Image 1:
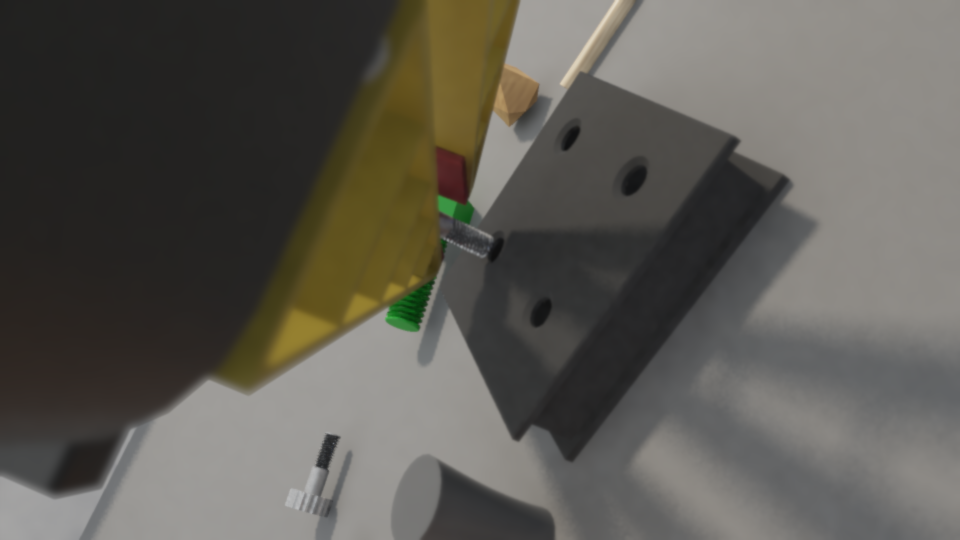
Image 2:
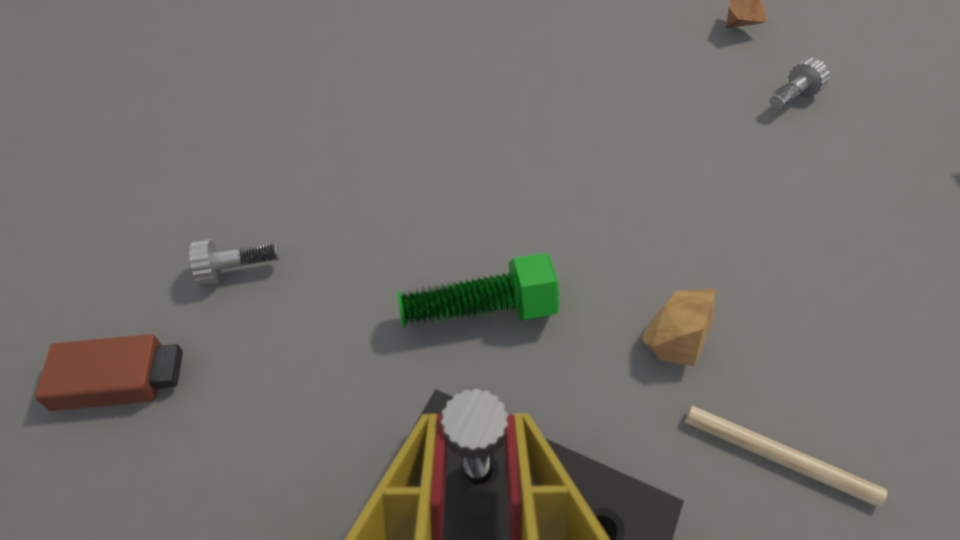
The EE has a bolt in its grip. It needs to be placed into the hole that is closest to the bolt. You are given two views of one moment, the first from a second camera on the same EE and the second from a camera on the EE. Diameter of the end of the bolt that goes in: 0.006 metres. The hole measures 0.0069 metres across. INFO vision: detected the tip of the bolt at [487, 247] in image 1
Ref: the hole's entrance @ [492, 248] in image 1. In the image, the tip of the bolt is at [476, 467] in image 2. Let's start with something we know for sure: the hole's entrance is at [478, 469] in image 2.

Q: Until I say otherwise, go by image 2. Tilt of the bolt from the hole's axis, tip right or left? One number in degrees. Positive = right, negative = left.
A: 1
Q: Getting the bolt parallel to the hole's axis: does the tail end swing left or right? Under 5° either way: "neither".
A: neither
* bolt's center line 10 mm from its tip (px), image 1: [452, 230]
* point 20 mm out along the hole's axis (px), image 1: [425, 212]
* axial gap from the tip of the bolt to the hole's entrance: 0.15 cm
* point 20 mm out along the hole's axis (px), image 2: [478, 438]
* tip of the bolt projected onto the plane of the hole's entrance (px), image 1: [491, 249]
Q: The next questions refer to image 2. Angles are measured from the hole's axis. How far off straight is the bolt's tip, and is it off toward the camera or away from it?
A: 4°, toward the camera
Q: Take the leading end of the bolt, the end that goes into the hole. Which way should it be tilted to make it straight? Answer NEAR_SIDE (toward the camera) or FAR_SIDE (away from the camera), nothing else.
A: FAR_SIDE
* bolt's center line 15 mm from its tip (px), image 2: [475, 439]
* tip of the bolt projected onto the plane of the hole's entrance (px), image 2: [476, 469]
